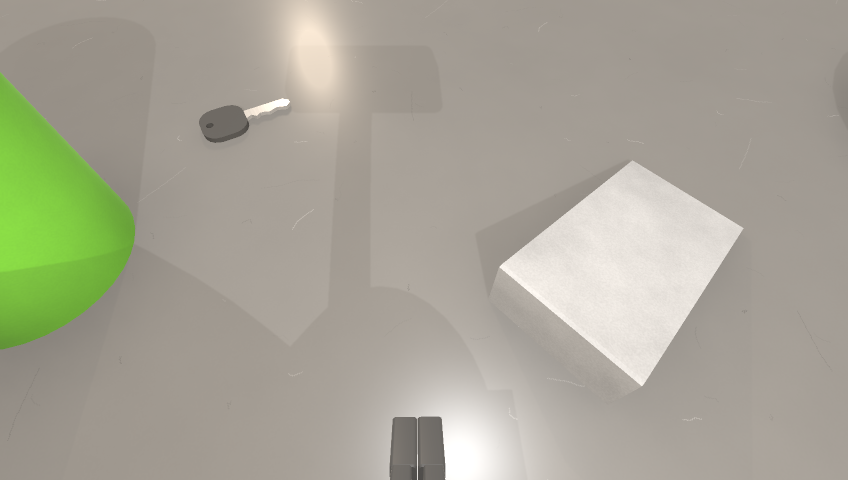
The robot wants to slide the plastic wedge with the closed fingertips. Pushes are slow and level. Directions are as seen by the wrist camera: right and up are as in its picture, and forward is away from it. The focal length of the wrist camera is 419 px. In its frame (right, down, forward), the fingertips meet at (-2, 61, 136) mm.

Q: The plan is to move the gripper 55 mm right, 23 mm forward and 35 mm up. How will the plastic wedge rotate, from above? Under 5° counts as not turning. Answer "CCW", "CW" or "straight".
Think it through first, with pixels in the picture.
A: The push goes from (417, 427) to (562, 309).
In the picture, it goes mostly right.
The center of mass is at (610, 274). Projected to the push's height, it's at (615, 267).
The push's line passes through the center of mass.
Pushing right, through the center of mass, slides it with almost no turn.
Answer: straight
